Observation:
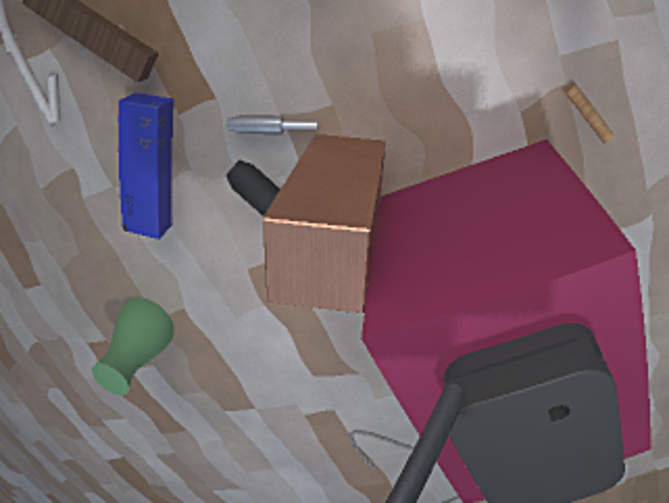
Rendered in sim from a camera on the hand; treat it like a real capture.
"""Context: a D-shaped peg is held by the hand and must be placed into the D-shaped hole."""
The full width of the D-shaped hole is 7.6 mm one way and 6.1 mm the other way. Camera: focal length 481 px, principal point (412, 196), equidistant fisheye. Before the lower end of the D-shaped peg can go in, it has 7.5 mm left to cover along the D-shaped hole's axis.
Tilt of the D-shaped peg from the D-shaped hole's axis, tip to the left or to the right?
right
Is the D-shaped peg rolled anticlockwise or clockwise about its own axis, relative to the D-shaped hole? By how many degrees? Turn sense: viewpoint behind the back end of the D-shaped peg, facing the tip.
Unclear from this view: probably between 26 degrees clockwise and 9 degrees anticlockwise. A closer look or another angle would help.
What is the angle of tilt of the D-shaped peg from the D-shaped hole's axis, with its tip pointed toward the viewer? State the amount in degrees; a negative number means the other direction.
6
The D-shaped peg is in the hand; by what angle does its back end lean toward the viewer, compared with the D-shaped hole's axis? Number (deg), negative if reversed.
-6
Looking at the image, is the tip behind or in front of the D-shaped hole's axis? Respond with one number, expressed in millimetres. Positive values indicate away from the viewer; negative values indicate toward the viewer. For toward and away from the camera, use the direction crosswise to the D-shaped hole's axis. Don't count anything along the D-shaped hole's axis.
-29.3
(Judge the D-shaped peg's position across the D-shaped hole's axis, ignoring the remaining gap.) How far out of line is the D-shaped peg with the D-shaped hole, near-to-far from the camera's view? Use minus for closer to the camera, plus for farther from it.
-29.3 mm
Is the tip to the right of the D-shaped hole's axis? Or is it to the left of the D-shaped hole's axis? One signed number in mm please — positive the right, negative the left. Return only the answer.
-26.4
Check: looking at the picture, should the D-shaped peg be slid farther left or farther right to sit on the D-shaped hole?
Farther right
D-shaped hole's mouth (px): (557, 414)
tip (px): (454, 389)
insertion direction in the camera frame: [0.00, -0.41, 0.91]
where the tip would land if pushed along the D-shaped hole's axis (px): (452, 369)
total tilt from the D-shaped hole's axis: 27 degrees
